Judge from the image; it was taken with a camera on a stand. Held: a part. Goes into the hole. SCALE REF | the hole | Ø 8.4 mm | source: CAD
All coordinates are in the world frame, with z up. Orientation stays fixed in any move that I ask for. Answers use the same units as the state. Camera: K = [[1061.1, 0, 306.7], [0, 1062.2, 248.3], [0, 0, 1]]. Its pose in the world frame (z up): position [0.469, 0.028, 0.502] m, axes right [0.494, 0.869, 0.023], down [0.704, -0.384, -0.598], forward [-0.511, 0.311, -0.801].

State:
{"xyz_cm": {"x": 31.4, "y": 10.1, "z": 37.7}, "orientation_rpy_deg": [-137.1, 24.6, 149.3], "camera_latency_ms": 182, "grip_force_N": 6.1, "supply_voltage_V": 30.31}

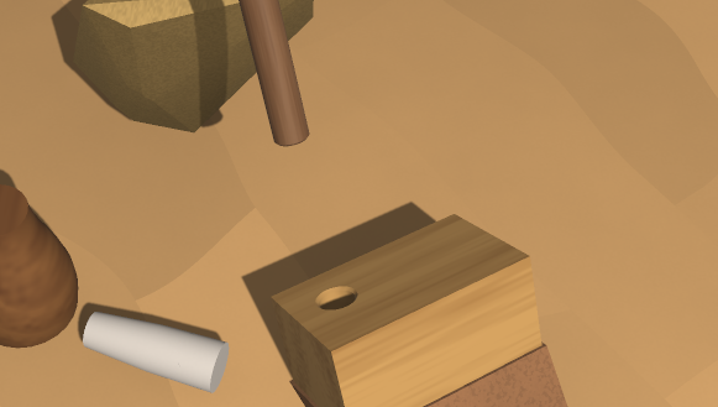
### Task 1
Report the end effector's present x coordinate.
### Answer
31.4 cm
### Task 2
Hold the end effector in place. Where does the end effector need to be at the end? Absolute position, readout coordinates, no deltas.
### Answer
{"x": 31.4, "y": 10.1, "z": 37.7}
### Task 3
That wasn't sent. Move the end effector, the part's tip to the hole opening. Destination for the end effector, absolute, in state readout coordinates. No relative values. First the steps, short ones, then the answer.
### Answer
Now at {"x": 31.4, "y": 10.1, "z": 37.7}
Move by {"x": 2.1, "y": 0.0, "z": -3.3}
x: 31.4 + 2.1 = 33.5
y: 10.1 + 0.0 = 10.1
z: 37.7 - 3.3 = 34.4
=> {"x": 33.5, "y": 10.1, "z": 34.4}
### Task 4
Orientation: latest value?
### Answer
[-137.1, 24.6, 149.3]
